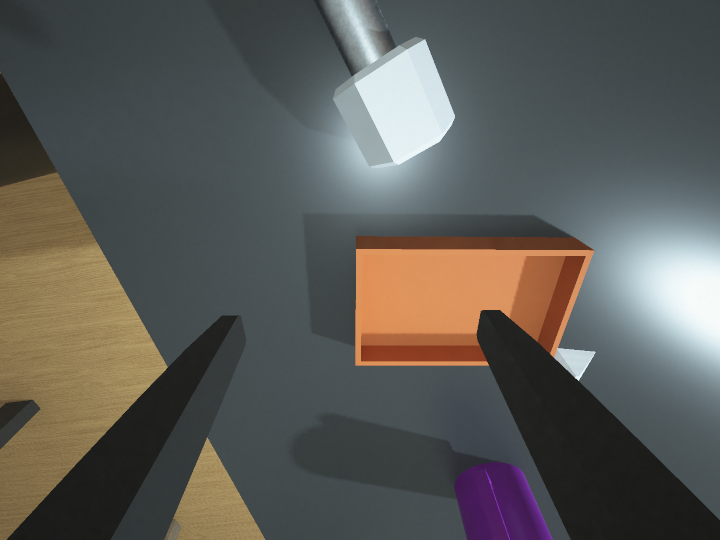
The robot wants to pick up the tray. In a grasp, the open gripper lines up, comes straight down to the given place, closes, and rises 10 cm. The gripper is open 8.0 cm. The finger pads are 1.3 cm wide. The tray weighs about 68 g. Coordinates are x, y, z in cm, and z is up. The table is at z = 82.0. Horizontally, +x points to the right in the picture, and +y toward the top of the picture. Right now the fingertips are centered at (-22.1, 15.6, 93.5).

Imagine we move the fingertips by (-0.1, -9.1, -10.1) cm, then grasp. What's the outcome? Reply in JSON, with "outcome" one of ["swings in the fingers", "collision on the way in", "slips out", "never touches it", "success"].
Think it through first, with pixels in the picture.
Open fingertips: (304, 341) and (412, 339)
Their height above the table: 1.5 cm
Way in: clear.
The fingers overlap it by 0.6 cm from their tips.
Width at the pads: 0.3 cm
Once gripped, the pads press on it head-on.
Weight: about 68 g
Center of mass: (457, 301), 7.7 cm horizontally from the middle of where it's gripped
The pads can hold that.
Answer: {"outcome": "success"}

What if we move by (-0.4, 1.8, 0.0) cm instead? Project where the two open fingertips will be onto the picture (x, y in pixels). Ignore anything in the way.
(221, 282) and (475, 277)

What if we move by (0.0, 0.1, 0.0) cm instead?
(243, 325) and (478, 320)

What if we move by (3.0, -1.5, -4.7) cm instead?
(340, 292) and (503, 288)

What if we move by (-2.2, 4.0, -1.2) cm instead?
(164, 201) and (417, 196)

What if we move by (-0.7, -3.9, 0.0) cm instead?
(241, 406) and (443, 401)

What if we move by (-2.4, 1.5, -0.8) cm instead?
(170, 277) and (407, 272)

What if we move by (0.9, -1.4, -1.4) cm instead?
(282, 333) and (482, 329)

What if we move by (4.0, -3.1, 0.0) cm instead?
(360, 391) and (567, 387)
